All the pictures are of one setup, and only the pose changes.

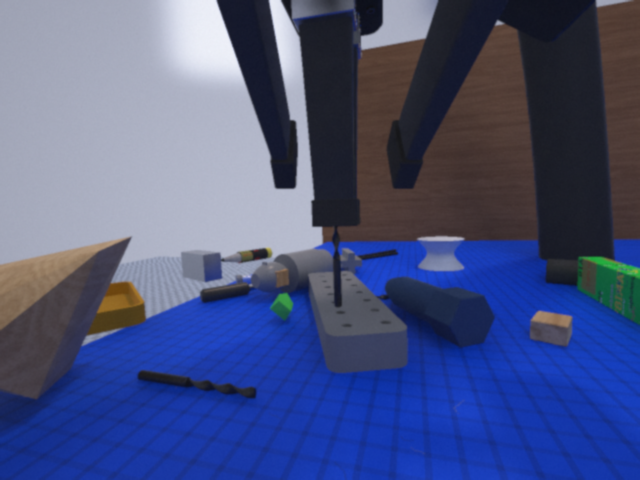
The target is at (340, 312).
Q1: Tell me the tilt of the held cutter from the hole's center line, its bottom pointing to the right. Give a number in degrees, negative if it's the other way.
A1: 0.0
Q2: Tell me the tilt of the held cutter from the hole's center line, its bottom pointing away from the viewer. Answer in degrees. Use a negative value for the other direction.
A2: 0.0
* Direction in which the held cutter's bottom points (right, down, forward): [0.04, 0.99, 0.10]

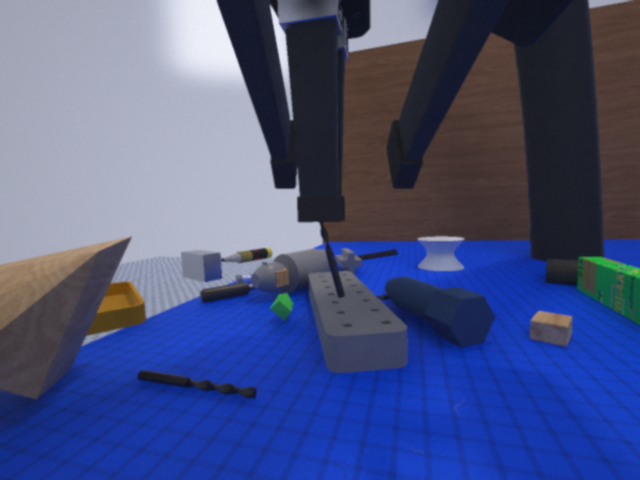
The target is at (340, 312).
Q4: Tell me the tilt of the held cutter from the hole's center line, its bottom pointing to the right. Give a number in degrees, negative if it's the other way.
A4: 13.3
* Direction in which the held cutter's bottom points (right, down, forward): [0.27, 0.96, 0.08]

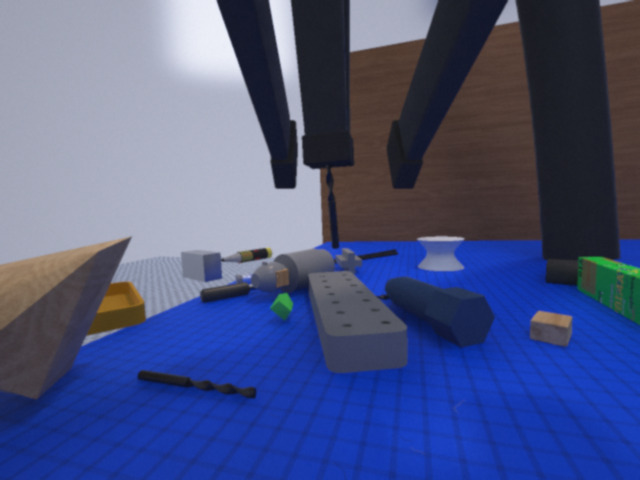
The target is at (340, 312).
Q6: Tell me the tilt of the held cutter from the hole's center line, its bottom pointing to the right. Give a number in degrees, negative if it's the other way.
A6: 2.8
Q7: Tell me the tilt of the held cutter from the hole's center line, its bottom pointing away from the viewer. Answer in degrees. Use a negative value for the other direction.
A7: 10.6
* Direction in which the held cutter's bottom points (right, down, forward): [0.10, 0.96, 0.28]

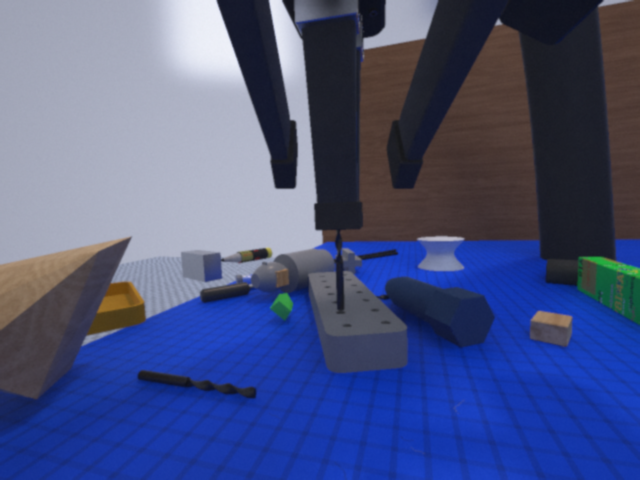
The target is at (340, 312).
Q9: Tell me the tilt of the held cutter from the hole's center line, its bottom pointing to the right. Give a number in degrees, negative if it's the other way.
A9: -0.1
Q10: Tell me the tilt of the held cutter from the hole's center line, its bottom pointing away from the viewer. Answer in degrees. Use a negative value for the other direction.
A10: -0.1
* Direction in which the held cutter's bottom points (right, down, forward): [0.04, 0.99, 0.10]

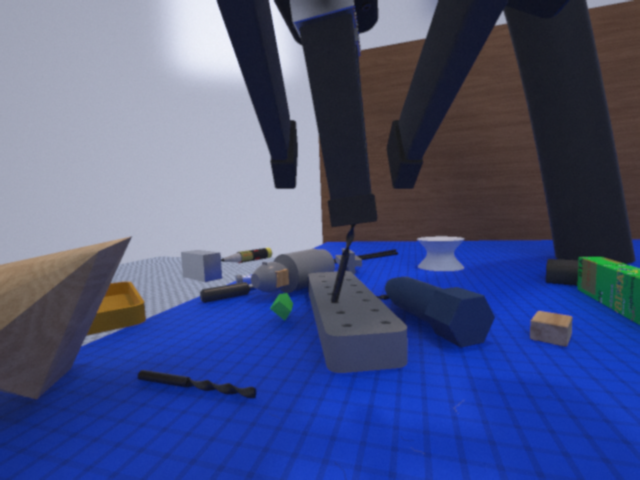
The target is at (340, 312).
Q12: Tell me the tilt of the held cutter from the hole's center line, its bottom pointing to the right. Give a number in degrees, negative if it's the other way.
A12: -15.4
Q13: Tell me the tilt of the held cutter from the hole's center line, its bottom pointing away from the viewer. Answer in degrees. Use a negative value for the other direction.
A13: 2.0
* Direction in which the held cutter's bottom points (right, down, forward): [-0.23, 0.96, 0.14]

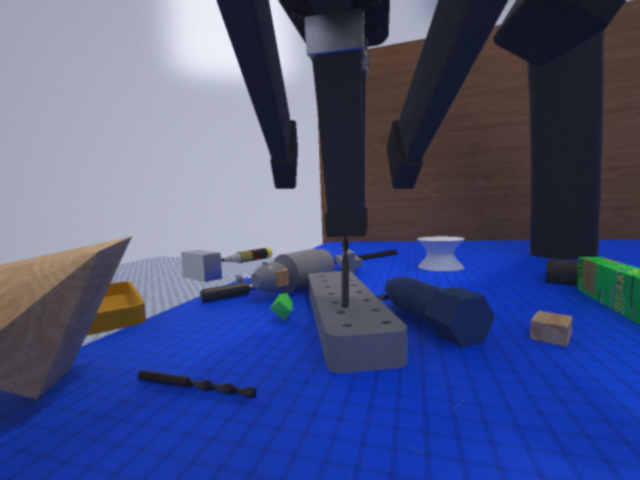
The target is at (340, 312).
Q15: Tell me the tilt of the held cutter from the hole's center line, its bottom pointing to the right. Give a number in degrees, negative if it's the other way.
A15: -2.2
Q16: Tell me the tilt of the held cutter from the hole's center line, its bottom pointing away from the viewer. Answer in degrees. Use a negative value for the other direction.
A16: -28.8
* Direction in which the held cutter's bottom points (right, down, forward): [-0.04, 0.92, -0.39]

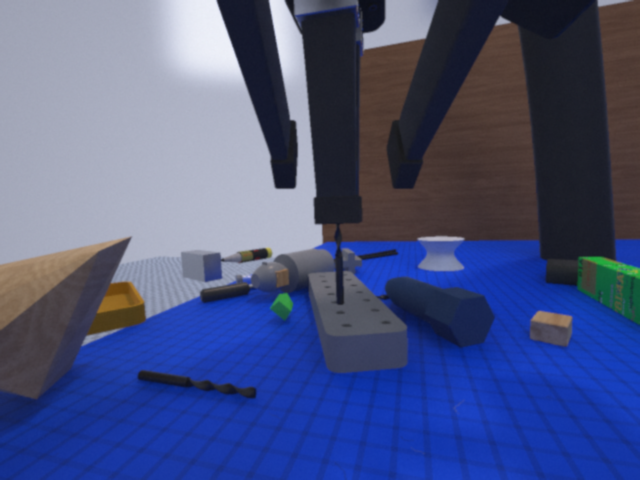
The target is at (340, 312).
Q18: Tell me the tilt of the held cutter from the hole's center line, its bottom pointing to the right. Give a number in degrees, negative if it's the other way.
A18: 0.0
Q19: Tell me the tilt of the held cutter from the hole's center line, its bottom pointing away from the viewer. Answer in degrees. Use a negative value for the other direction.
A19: 0.0
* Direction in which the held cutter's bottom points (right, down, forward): [0.04, 0.99, 0.10]

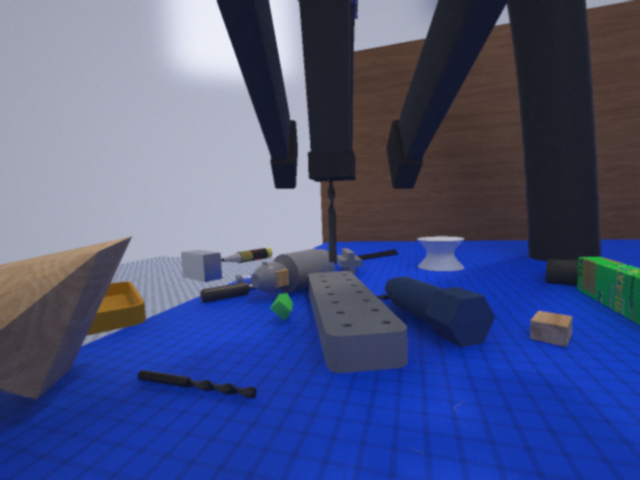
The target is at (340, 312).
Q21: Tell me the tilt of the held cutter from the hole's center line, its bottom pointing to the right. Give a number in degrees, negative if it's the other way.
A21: -0.6
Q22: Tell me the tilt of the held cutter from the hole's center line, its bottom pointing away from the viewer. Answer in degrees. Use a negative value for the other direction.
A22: -11.1
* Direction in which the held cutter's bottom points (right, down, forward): [0.02, 1.00, -0.10]
